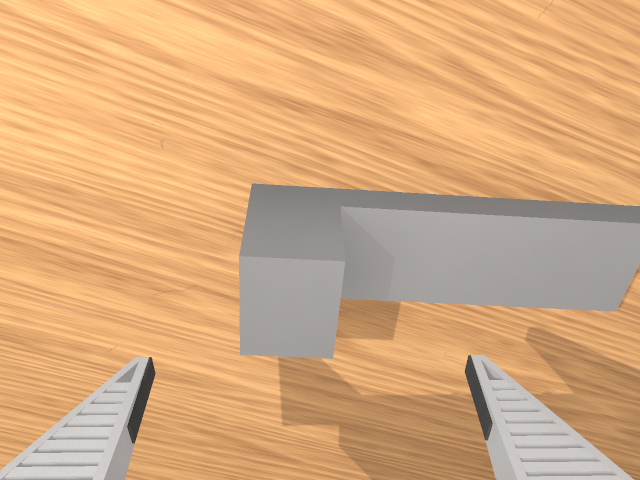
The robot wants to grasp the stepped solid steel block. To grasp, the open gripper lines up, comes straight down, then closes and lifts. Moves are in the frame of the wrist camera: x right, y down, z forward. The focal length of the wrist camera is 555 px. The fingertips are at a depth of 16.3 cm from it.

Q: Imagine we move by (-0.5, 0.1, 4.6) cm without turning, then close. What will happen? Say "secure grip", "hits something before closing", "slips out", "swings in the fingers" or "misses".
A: misses

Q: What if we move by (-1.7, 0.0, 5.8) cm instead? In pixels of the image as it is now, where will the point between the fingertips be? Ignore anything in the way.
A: (270, 331)

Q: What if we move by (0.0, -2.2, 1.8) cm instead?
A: (311, 285)
